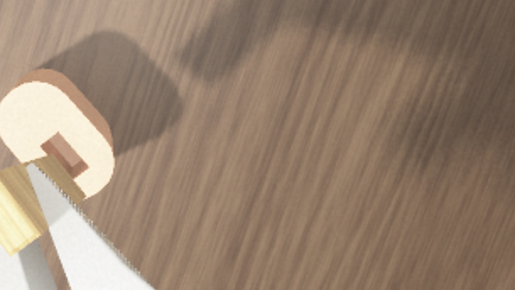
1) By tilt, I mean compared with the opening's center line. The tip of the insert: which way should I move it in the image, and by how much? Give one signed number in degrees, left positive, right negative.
6°
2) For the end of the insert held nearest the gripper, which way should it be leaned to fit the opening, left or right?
right
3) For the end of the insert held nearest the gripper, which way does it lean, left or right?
left
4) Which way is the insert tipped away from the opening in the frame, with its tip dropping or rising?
dropping
